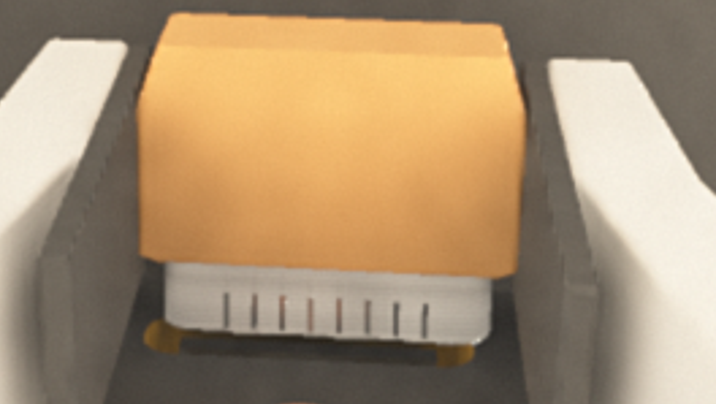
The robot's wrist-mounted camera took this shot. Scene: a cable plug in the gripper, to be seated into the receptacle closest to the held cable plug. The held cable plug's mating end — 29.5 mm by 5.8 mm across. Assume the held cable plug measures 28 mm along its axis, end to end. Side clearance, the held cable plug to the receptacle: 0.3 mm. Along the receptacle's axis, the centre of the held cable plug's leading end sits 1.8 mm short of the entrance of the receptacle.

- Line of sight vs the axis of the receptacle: 58 degrees
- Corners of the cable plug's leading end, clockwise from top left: (171, 297), (485, 313), (489, 346), (162, 329)
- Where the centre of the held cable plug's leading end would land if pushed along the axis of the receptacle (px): (325, 338)
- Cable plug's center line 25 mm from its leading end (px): (332, 64)
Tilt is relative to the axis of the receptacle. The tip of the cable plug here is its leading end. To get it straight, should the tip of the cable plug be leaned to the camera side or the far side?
Lean it 2° to the far side.
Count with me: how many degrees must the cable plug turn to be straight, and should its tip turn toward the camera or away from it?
2 degrees, away from the camera.
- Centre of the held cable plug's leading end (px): (325, 321)
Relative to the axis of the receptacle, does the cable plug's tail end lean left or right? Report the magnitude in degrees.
0 degrees
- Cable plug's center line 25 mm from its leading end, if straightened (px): (332, 67)
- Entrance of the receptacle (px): (307, 341)
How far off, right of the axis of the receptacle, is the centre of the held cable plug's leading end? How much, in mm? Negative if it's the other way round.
1.6
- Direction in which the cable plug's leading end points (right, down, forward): [-0.01, 0.95, 0.31]
